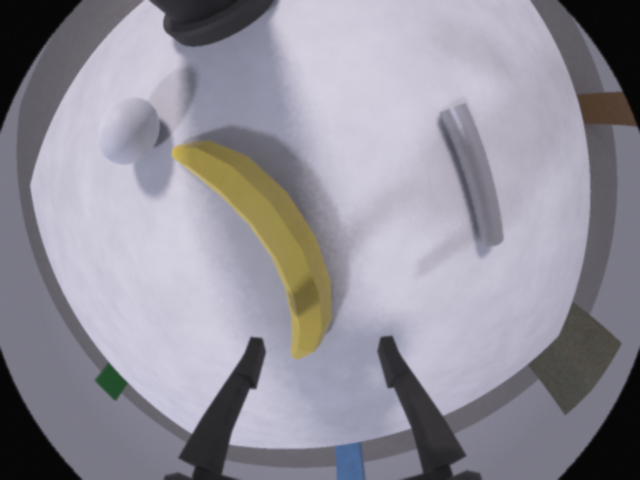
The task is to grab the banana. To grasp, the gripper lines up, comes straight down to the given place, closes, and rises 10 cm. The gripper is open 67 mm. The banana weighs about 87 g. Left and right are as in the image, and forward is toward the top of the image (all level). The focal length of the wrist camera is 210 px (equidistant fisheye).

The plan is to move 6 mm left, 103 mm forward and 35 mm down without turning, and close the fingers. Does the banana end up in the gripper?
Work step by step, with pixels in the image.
Open fingertips: (254, 159) and (370, 156)
Their height above the table: 9 mm
Way in: a finger hits the banana at (236, 170).
Answer: No

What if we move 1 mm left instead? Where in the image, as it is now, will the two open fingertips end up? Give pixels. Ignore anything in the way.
(264, 345) and (377, 344)

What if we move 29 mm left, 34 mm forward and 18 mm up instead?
(190, 315) and (331, 325)

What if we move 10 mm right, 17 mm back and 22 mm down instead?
(287, 340) and (380, 337)
